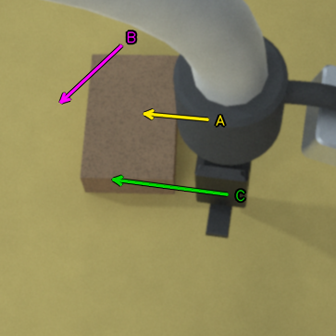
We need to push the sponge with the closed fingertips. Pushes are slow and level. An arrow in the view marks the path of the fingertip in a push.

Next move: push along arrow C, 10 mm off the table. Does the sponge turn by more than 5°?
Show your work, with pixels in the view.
The push goes from (227, 194) to (113, 179).
In the view, it goes mostly left.
The center of mass is at (132, 123).
The push's line passes below the center of mass.
Pushing left, below the center of mass, turns it clockwise.
Answer: Yes.
